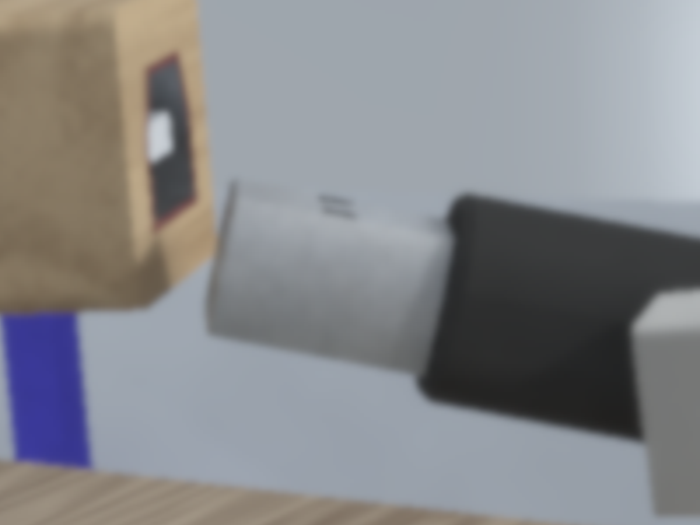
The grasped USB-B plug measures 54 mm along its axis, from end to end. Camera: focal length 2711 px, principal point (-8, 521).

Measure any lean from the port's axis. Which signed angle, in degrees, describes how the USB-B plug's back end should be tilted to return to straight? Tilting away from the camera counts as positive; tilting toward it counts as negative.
-17°
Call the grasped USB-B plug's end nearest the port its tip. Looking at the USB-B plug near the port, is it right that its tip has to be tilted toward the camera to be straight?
No
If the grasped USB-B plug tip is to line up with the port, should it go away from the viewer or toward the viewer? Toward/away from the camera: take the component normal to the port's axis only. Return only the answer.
Away
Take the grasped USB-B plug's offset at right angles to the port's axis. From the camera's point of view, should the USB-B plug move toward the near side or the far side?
Toward the far side.
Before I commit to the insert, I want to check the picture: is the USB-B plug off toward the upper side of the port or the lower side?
It's off toward the lower side in the picture.
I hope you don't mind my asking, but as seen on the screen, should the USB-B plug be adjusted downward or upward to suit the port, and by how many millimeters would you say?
Upward, 6 mm
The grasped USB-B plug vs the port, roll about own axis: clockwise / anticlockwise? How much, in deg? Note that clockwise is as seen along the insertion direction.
1° clockwise
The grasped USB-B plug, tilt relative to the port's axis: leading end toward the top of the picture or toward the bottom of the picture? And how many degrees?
14° up
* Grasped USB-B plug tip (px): (218, 252)
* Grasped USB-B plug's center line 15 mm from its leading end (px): (492, 305)
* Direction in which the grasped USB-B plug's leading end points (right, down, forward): [-0.98, -0.19, 0.01]
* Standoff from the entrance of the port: 4 mm
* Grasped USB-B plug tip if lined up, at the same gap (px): (241, 134)
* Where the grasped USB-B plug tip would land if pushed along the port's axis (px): (143, 255)
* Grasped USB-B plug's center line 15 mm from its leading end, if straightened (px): (498, 240)
